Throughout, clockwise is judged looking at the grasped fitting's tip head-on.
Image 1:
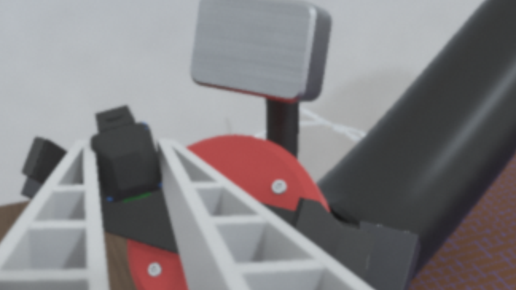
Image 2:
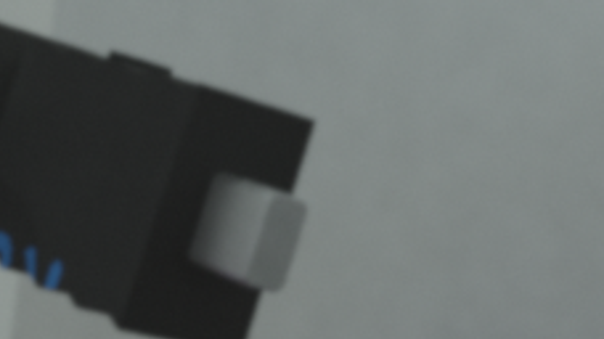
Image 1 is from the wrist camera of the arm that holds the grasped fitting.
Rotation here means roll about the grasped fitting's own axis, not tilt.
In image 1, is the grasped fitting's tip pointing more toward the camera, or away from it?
Away
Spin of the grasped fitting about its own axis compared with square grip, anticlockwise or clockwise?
Clockwise
